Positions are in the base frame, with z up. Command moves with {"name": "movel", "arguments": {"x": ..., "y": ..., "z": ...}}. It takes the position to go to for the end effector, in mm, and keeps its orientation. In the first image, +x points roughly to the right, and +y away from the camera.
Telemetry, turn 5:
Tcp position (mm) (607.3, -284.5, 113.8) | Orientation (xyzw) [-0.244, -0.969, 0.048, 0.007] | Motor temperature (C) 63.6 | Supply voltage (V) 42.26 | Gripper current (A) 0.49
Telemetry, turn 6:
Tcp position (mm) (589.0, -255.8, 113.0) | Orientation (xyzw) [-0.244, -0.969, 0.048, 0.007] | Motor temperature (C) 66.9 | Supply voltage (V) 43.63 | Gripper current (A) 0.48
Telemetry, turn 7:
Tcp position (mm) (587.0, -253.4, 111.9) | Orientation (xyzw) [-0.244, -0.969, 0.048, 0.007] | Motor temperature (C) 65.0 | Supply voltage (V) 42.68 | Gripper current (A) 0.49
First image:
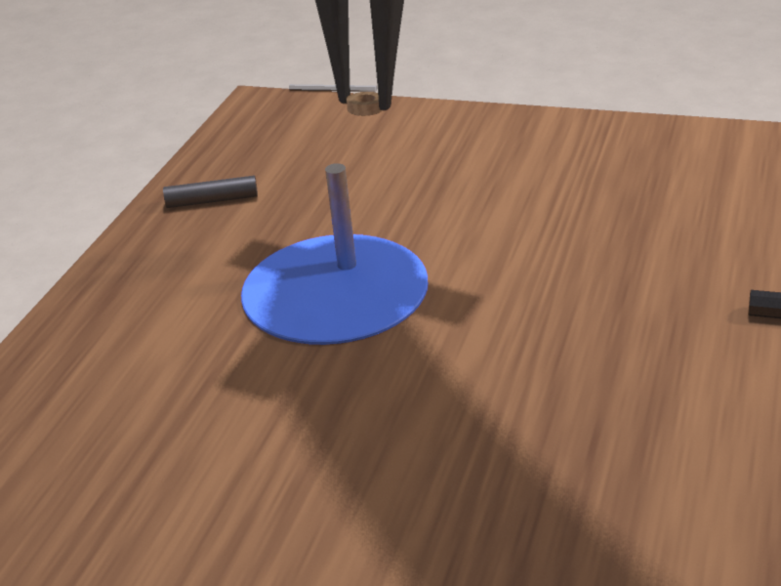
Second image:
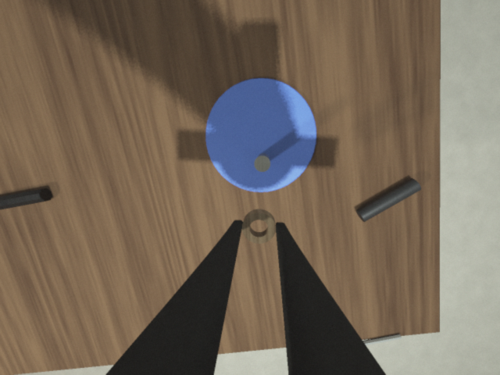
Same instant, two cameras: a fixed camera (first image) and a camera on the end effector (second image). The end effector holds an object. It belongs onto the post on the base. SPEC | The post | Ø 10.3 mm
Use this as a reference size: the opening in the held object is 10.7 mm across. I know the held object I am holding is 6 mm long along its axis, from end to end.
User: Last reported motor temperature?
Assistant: 65.0 C

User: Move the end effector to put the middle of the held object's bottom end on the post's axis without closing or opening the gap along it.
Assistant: {"name": "movel", "arguments": {"x": 571.1, "y": -283.3, "z": 111.9}}

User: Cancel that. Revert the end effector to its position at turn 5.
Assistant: {"name": "movel", "arguments": {"x": 607.3, "y": -284.5, "z": 113.8}}
